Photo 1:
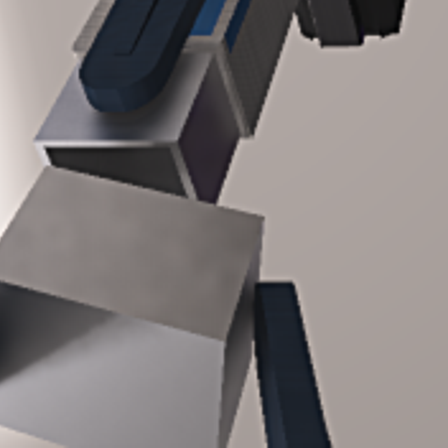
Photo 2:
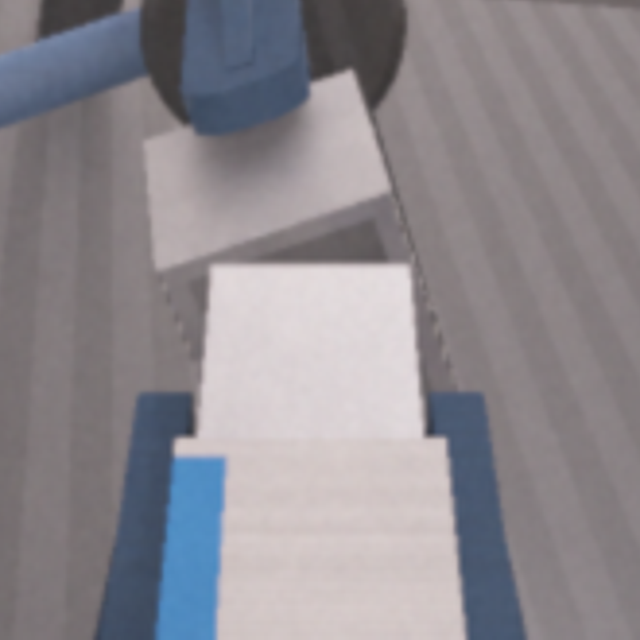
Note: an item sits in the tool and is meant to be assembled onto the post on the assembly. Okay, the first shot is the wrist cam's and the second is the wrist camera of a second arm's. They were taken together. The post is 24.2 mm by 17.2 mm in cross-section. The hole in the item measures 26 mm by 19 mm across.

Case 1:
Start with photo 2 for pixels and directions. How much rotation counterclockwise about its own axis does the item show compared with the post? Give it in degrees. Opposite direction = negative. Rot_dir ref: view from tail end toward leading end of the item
-16

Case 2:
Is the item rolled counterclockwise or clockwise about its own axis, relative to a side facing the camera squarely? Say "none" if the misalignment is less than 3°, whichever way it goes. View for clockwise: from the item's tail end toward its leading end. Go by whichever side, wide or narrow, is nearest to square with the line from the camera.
clockwise

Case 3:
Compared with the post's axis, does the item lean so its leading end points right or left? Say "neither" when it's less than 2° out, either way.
right

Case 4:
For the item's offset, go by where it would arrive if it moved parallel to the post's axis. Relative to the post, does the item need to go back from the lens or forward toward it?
Forward toward the lens, 9.3 mm.

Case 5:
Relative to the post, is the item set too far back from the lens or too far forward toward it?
Too far back from the lens, 9.3 mm.

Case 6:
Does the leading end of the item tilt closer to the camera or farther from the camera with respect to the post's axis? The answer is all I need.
closer
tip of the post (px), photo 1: [119, 184]
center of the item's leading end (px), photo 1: [149, 258]
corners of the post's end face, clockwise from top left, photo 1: [33, 140], [176, 141], [207, 229], [67, 223]
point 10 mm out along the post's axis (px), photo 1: [97, 233]
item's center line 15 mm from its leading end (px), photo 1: [116, 336]
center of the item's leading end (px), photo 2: [318, 353]
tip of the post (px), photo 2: [310, 375]
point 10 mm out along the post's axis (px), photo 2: [310, 300]
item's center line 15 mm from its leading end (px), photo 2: [298, 262]
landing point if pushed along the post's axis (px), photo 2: [319, 455]
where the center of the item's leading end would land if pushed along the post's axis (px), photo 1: [176, 189]

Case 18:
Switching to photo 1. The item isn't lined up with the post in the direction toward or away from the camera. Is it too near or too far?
Too near
